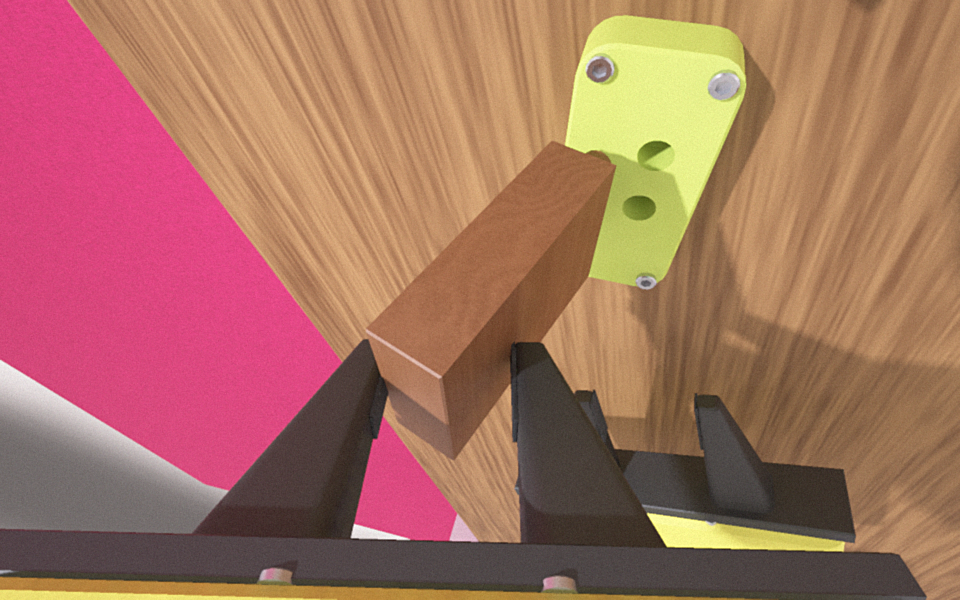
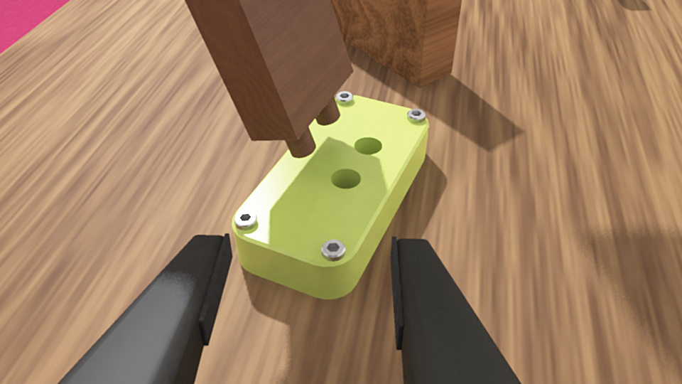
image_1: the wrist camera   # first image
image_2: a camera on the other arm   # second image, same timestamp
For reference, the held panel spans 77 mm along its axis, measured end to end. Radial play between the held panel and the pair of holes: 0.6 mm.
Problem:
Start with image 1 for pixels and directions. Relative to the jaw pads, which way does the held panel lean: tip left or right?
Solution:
Right

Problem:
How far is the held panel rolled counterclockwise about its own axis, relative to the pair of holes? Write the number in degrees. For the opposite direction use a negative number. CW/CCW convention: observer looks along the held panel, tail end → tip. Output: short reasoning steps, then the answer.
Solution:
Across its tip, its midline runs from [579, 184] to [605, 195]
Matched to the pair of holes, that would run from [579, 184] to [605, 195]
So it's rolled about 0°
=> 0

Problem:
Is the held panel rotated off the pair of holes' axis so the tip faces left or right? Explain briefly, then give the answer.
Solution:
Tip at [592, 190]
50 mm back along its center line: [490, 313]
If it were straight, that would be at [558, 337]
The difference has a component of 72.3 px left
At about 4.52 px/mm, that's 72.3 / 4.52 = 16.0 mm
Its tail end leans asin(16.0 / 50) = 19° that way, so its tip points right
=> Right
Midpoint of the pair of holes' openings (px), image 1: [646, 183]
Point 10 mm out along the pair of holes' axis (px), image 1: [643, 207]
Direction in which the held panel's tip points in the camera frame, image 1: [0.57, -0.66, 0.49]
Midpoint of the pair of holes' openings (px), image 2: [357, 161]
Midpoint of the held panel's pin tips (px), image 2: [317, 135]
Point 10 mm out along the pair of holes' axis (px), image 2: [357, 136]
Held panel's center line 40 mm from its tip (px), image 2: [270, 17]
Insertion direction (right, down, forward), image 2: [0.01, 0.73, 0.68]
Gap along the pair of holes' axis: 6.4 mm
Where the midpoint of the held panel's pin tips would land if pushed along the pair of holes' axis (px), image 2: [317, 150]
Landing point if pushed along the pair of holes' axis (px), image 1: [595, 175]

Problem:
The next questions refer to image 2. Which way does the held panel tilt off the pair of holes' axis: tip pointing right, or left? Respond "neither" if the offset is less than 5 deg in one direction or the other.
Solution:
Right

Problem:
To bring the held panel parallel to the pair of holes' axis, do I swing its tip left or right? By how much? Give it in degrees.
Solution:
Left, 17 deg

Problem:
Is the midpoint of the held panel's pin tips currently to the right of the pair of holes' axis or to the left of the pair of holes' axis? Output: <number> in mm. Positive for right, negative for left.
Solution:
-12.8

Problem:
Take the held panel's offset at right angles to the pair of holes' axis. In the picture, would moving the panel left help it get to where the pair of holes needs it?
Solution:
No
